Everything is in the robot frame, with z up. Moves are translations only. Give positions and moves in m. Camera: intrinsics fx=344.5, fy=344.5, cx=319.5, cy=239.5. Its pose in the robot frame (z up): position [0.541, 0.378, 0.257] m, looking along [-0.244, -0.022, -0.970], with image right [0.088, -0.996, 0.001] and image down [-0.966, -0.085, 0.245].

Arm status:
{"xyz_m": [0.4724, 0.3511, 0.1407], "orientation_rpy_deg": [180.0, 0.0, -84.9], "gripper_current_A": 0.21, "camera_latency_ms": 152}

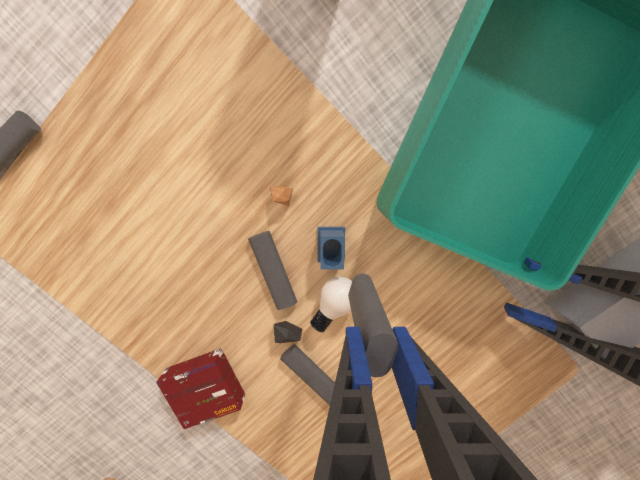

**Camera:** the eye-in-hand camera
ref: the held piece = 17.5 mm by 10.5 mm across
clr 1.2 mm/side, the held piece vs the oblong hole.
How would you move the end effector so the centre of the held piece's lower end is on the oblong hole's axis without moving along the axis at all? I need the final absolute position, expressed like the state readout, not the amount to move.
[0.4716, 0.3632, 0.1407]
